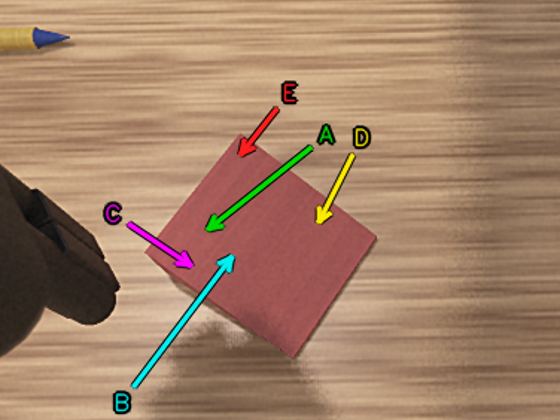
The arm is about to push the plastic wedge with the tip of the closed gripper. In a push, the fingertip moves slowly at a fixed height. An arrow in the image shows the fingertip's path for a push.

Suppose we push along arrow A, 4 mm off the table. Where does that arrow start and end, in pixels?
From (310, 148) to (208, 228)

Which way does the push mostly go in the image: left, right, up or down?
left

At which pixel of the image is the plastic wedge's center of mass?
(251, 237)

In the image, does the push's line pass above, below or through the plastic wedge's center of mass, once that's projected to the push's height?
Above it

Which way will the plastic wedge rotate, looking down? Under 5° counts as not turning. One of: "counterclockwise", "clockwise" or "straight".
counterclockwise
